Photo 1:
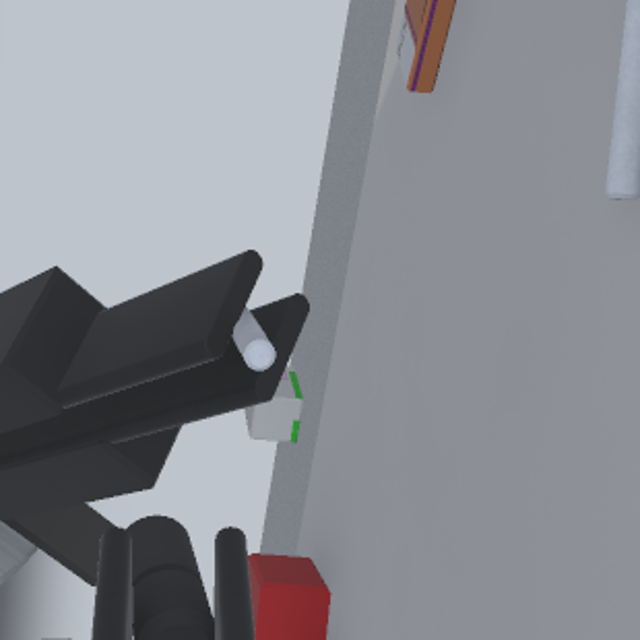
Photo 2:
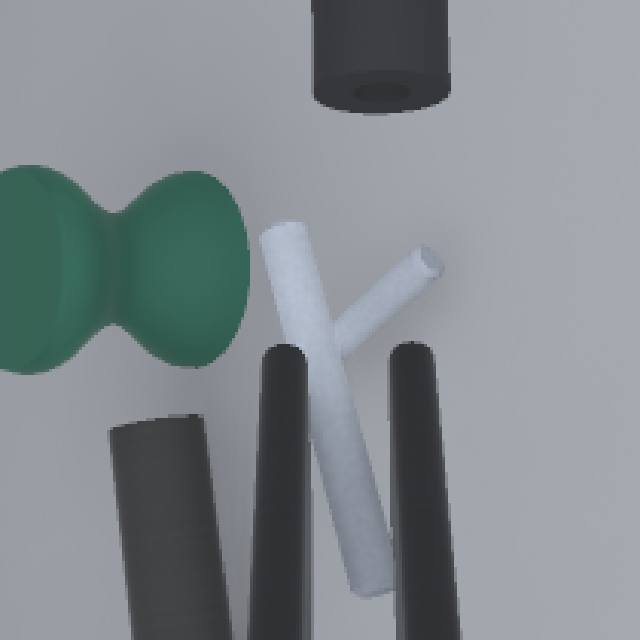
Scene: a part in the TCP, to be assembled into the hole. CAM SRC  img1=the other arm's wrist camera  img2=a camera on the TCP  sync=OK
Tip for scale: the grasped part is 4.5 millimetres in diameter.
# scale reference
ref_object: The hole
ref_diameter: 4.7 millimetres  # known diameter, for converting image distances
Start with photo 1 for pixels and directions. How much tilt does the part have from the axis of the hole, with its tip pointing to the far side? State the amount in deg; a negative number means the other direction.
-14.8
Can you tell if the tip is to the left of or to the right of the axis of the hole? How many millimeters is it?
Right, 23 mm
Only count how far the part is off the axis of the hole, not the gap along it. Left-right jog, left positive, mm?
23 mm
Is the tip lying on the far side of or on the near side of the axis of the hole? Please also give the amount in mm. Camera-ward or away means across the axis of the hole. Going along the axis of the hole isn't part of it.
Near side, 22 mm
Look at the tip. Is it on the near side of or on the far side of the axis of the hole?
Near side
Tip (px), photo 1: x=260, y=356
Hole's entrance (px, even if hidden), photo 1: x=153, y=547
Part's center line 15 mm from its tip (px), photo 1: x=248, y=336
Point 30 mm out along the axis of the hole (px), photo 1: x=129, y=447
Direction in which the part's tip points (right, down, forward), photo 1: [0.05, 0.19, -0.98]
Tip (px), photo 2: x=280, y=226
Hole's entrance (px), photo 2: x=381, y=92
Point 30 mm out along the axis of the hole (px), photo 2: x=392, y=481
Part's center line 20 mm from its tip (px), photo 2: x=335, y=429
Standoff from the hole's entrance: 3 mm
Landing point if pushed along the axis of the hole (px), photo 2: x=280, y=200
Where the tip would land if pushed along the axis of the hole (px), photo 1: x=264, y=363
